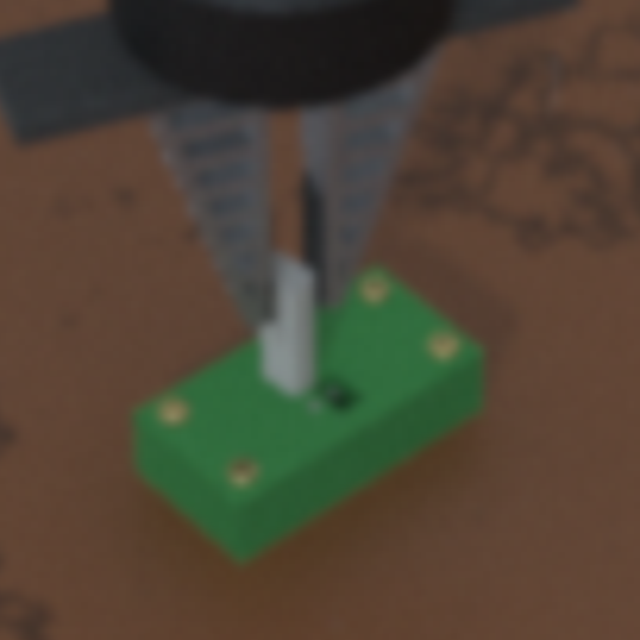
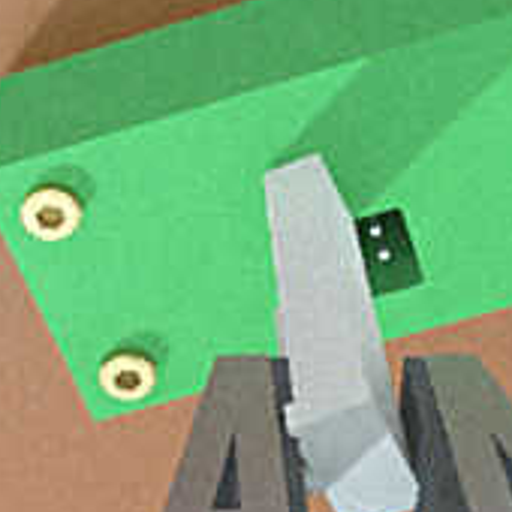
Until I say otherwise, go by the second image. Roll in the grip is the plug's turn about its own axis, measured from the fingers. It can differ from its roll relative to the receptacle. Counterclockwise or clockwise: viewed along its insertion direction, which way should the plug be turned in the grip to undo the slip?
It should be turned clockwise in the grip.

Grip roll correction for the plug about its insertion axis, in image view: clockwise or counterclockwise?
clockwise

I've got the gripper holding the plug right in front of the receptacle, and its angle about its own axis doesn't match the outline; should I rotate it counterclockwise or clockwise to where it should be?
Rotate it 7° clockwise.

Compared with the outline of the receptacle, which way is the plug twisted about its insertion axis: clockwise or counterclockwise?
It's twisted counterclockwise.

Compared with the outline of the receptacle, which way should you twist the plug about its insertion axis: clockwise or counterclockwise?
Twist it clockwise.

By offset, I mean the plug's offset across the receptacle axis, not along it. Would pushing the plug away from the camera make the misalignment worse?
No

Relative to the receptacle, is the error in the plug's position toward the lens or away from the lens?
Toward the lens

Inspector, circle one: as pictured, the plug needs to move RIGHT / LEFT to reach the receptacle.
Right

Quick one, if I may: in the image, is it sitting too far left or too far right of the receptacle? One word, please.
left
